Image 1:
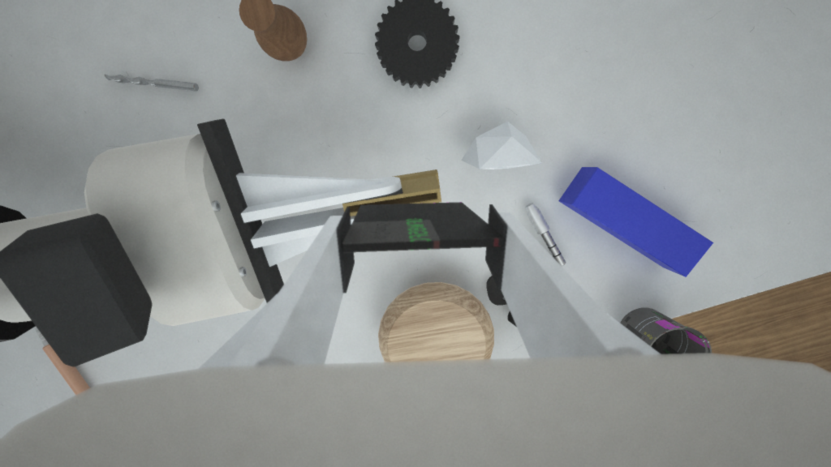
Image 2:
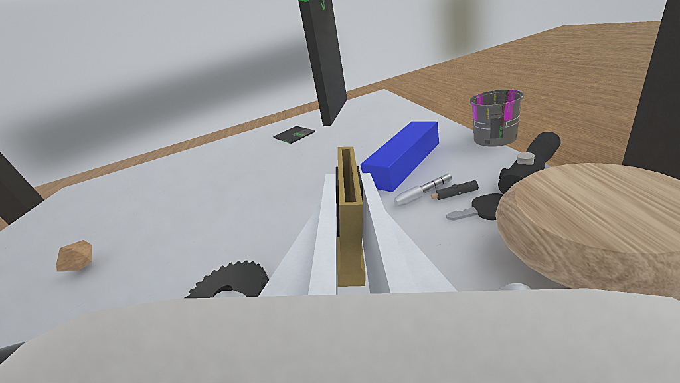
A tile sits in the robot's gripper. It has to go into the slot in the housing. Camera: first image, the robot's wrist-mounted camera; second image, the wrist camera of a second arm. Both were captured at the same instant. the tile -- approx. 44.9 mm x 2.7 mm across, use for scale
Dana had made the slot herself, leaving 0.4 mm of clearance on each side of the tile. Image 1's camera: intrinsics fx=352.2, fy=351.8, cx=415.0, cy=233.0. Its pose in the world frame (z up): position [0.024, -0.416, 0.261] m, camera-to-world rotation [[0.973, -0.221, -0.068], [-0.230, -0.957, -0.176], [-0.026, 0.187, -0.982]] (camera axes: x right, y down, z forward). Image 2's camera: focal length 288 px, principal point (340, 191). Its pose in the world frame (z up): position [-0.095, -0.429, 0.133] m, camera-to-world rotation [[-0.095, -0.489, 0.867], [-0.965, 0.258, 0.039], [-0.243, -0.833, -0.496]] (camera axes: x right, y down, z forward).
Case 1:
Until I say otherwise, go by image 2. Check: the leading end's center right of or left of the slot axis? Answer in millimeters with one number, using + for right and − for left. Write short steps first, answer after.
Leading end at (337, 111), slot at (347, 170)
Gap along the axis ≈ 19.6 mm
Pushed straight in, it lands at (338, 159)
Its miss has a component of 9.1 px left
Scale that way ≈ 2.54 px/mm
Offset = 9.1 / 2.54 = 3.6 mm
=> -3.6

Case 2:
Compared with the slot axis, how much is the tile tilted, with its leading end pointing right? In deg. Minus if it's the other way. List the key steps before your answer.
Leading end at (337, 111)
30 mm back along its center line: (321, 19)
If it were straight, that would be at (335, 17)
The difference has a component of 14.0 px left
At about 3.06 px/mm, that's 14.0 / 3.06 = 4.6 mm
Its tail end leans asin(4.6 / 30) = 9° that way, so its leading end points right
=> 9

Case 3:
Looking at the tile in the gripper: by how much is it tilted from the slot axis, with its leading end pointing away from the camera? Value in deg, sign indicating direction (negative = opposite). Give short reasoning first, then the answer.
If it were straight, the tile would be seen about 76° from end-on
It's seen about 80° from end-on
Its tail end leans 80 - 76 = 4° away from the camera, so its leading end points toward the camera
=> -4

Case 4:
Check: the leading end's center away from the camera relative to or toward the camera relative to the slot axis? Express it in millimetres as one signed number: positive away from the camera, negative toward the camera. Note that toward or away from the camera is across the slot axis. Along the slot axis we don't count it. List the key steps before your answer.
Image 2: leading end at (337, 111), slot at (347, 170)
Image 1: leading end at (411, 206), slot at (392, 202)
Let g be the gap along the axis, d the offset away from image 2's camera, and s the offset to the right in image 2
s ≈ -3.6 mm
In image 2 it looks 22.0 mm out along the axis: 0.9 g + 0.43 d + 0.01 s = 22.0
In image 1 it looks 8.8 mm across the axis (right is positive): 0.97 d + 0.26 s = 8.8
Solving: g = 19.7 mm, d = 10.0 mm
=> 10.0

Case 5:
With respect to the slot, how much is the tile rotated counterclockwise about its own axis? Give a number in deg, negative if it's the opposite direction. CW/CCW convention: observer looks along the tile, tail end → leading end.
-8

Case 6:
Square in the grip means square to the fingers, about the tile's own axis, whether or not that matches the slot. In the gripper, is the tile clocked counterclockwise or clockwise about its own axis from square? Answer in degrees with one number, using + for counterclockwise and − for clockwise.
0

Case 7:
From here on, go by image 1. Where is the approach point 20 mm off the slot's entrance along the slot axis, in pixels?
(390, 217)

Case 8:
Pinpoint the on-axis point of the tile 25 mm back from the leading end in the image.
(415, 218)

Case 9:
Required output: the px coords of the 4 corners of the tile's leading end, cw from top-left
(360, 205), (461, 201), (461, 207), (361, 211)

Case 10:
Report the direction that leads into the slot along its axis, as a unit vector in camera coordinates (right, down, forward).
[-0.03, -0.40, 0.92]

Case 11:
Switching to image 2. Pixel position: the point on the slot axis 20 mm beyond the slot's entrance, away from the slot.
(347, 117)

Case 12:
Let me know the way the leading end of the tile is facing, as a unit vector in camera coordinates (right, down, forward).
[0.17, 0.89, 0.43]

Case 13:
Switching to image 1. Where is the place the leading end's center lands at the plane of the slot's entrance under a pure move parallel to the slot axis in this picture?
(411, 193)

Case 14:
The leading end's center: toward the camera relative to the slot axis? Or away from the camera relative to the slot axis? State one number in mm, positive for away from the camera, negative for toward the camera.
-5.3

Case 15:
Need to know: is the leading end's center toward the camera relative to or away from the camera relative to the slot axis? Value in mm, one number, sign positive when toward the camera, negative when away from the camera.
5.3
